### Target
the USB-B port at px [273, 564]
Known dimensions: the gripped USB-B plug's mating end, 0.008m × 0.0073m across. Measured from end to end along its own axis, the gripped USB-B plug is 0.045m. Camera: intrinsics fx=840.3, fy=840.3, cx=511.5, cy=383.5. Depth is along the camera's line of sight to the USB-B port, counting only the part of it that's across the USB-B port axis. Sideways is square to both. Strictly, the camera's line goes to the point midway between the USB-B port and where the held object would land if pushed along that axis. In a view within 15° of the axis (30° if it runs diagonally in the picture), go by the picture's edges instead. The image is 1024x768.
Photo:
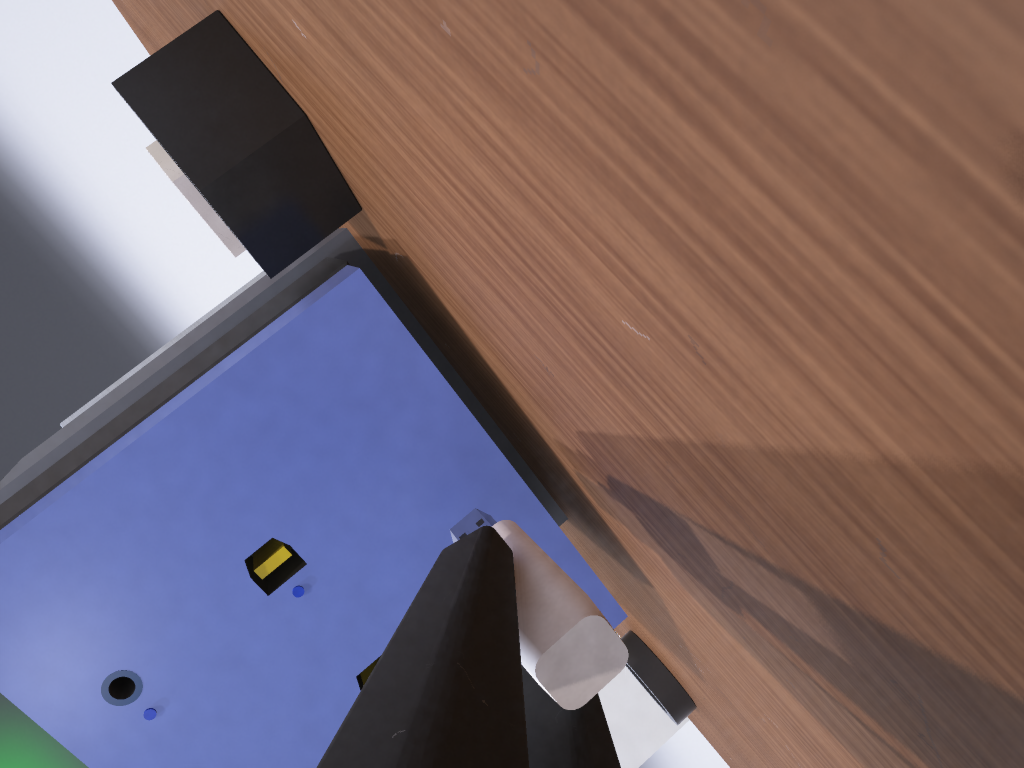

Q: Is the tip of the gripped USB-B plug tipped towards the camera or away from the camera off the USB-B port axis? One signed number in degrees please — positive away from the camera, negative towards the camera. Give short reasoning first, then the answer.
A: If it were straight, the gripped USB-B plug would be seen about 25° from end-on
It's seen about 27° from end-on
Its rear end leans 27 - 25 = 2° away from the camera, so its tip points towards the camera
Final answer: -2

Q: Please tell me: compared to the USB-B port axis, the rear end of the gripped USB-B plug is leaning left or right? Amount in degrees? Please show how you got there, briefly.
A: Tip at x=474, y=533
30 mm back along its center line: x=538, y=609
If it were straight, that would be at x=534, y=605
The difference has a component of 2.3 px right
At about 7.25 px/mm, that's 2.3 / 7.25 = 0.3 mm
Its rear end leans asin(0.3 / 30) = 1° that way, so its tip points left
Final answer: right, 1 degree

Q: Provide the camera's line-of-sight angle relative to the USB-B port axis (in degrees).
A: 21 degrees

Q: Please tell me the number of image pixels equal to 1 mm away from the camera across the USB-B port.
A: 5.5

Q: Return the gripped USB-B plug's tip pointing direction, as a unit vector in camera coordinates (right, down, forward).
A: [-0.33, -0.19, 0.92]

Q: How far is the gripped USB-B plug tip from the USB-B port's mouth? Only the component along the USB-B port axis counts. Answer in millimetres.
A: 10.5 mm

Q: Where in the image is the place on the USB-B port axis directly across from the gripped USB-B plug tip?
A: x=276, y=588

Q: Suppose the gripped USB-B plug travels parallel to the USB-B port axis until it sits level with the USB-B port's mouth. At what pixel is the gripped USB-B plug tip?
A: x=458, y=513
